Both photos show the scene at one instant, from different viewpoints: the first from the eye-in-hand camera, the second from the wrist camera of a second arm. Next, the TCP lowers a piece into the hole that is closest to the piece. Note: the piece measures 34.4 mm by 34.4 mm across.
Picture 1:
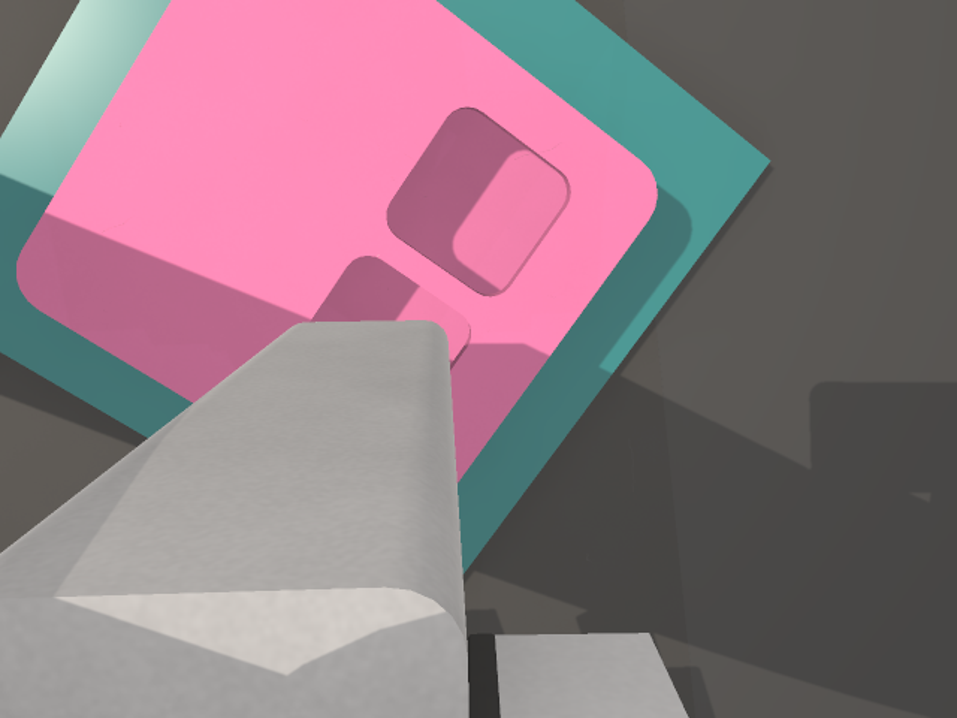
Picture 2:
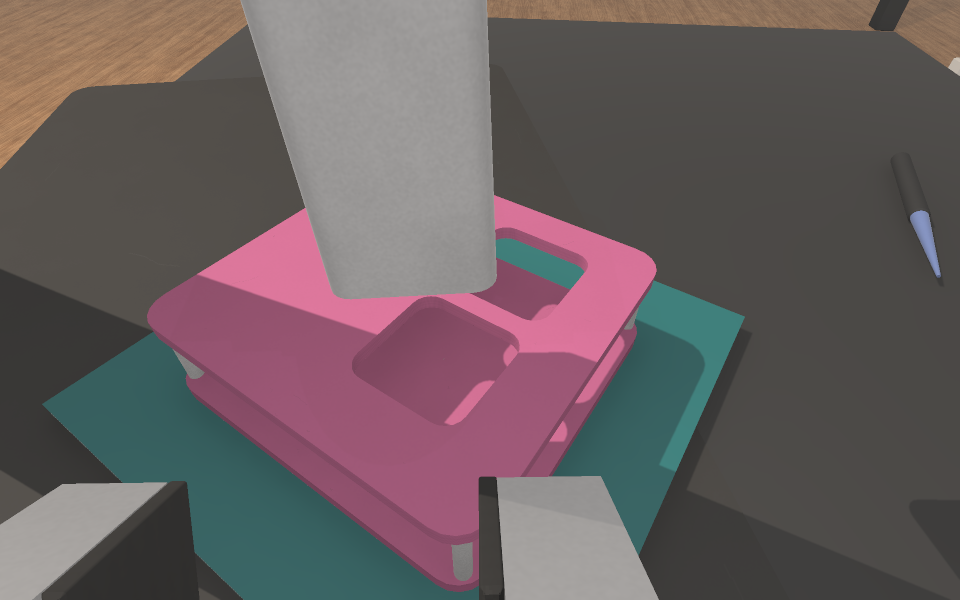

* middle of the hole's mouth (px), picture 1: (381, 346)
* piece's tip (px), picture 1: (368, 401)
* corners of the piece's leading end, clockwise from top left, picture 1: (281, 322), (448, 319), (450, 477), (291, 481)
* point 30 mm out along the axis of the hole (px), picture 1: (379, 373)
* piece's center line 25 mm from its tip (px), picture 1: (355, 434)
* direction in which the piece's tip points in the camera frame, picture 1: [-0.04, -0.20, 0.98]
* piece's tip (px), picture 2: (417, 245)
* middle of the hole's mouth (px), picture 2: (437, 353)
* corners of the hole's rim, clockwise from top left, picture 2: (341, 367), (426, 290), (528, 341), (450, 434)
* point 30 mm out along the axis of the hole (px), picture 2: (431, 274)
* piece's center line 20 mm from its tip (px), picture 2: (404, 164)
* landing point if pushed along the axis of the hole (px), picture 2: (428, 362)
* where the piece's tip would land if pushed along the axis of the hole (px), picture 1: (373, 358)

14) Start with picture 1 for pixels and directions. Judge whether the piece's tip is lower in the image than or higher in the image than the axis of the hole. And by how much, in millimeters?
3.3 mm lower

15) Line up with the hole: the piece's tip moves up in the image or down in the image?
up

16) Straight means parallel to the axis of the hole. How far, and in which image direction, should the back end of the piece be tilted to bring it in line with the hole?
3° to the right

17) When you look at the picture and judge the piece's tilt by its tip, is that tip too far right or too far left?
The tip is too far right.

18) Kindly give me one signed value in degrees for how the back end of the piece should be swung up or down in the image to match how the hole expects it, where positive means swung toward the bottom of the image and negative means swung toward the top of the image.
+2°

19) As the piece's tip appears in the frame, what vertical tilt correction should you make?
Tip tilted up

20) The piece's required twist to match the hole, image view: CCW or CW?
CW

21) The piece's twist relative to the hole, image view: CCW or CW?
CCW
